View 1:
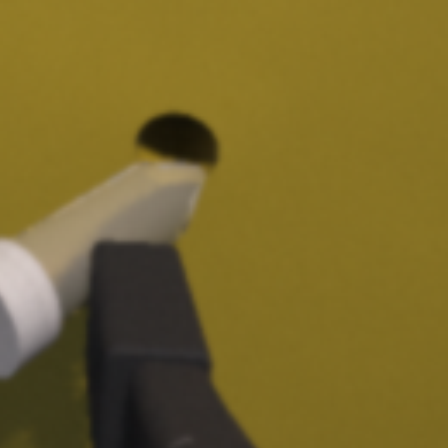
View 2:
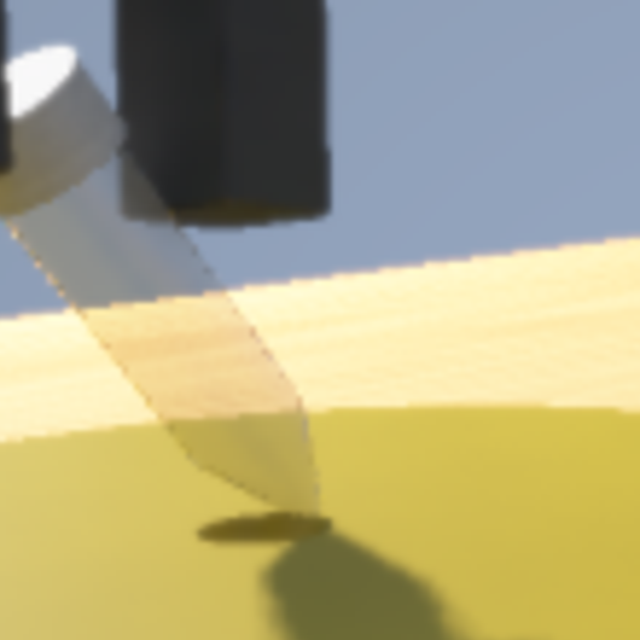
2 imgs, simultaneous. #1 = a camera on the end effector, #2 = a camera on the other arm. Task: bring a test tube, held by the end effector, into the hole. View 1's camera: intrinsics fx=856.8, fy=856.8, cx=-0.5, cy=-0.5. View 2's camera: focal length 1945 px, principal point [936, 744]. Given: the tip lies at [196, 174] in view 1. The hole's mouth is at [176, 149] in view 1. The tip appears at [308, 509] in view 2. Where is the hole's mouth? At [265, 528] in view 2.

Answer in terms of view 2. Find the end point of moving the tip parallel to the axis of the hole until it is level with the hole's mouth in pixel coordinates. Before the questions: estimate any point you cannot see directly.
[310, 526]
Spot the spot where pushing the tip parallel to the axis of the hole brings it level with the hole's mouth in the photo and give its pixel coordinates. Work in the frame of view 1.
[196, 168]
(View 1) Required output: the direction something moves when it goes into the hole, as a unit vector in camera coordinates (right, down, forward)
[0.23, -0.34, 0.91]
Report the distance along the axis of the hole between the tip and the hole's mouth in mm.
2 mm
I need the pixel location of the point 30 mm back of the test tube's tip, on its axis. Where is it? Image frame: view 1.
[61, 264]
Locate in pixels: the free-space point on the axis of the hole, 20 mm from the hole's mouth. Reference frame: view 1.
[168, 228]
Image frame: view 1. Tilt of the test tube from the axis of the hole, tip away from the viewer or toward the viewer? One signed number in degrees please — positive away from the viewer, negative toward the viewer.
+1
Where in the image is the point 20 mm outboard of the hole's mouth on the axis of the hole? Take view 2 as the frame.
[238, 313]
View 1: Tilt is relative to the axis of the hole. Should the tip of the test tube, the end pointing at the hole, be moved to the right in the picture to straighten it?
No
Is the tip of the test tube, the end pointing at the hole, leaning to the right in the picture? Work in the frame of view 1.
Yes
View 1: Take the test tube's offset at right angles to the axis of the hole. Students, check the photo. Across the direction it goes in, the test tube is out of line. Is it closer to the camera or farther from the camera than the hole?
Farther
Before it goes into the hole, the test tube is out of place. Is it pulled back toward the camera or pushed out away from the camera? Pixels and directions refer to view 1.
Pushed out
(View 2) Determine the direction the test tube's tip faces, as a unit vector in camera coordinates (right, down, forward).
[0.33, 0.65, 0.68]
